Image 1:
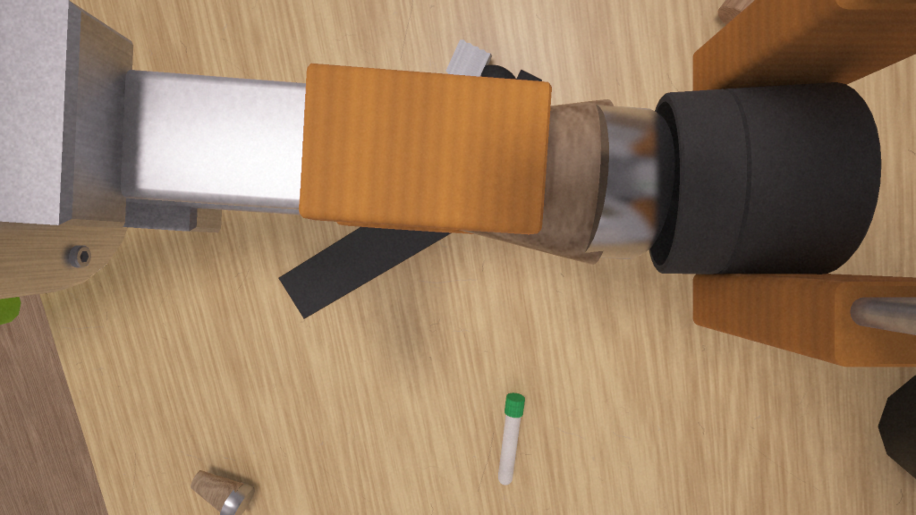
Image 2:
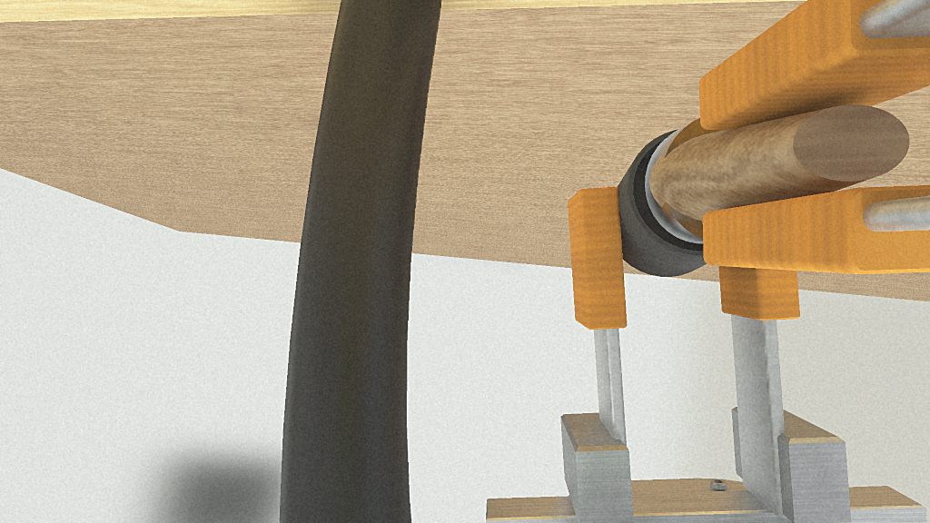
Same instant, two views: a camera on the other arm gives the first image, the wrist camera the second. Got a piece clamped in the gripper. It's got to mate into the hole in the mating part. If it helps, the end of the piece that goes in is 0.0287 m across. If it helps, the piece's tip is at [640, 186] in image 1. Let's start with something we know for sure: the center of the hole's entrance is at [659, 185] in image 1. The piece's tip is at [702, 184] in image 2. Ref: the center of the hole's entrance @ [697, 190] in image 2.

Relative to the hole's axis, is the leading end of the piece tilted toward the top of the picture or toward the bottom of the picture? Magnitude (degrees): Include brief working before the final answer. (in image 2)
Leading end at [702, 184]
30 mm back along its center line: [781, 162]
If it were straight, that would be at [766, 125]
The difference has a component of 35.4 px toward the bottom of the picture
At about 5.19 px/mm, that's 35.4 / 5.19 = 6.8 mm
Its rear end leans asin(6.8 / 30) = 13° that way, so its leading end points toward the top of the picture
Answer: Up, 13 degrees
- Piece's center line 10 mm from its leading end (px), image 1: [589, 182]
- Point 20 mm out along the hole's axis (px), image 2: [733, 157]
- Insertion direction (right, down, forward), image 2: [0.08, 0.21, 0.98]
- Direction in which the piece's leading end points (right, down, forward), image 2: [0.00, -0.02, 1.00]
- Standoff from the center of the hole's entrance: 3.4 mm
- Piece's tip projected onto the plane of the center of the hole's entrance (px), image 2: [696, 189]
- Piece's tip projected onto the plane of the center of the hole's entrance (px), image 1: [659, 185]
